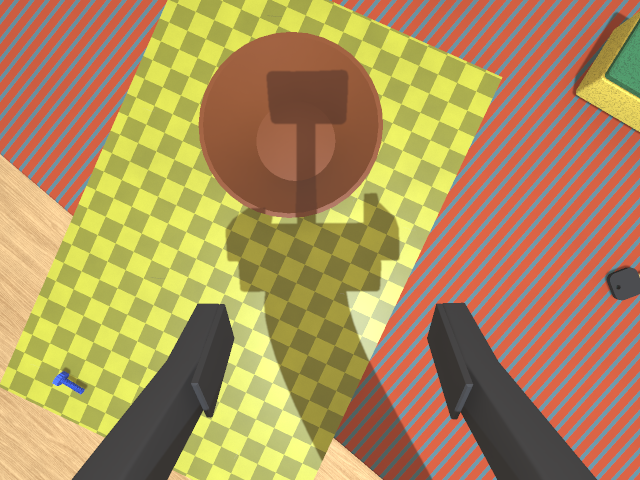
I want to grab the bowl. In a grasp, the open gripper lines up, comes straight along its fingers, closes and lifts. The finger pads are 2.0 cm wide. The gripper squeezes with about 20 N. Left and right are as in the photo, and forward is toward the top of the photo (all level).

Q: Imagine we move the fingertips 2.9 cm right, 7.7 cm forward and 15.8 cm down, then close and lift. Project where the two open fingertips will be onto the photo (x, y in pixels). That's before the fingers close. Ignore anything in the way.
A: (318, 184) and (407, 183)

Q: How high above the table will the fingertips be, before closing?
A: 1.2 cm

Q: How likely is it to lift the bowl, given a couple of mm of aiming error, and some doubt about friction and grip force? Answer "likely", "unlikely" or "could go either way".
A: unlikely

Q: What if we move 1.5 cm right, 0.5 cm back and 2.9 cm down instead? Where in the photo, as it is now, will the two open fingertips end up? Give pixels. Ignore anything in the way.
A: (280, 315) and (443, 315)

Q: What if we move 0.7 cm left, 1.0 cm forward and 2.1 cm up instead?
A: (188, 306) and (429, 305)
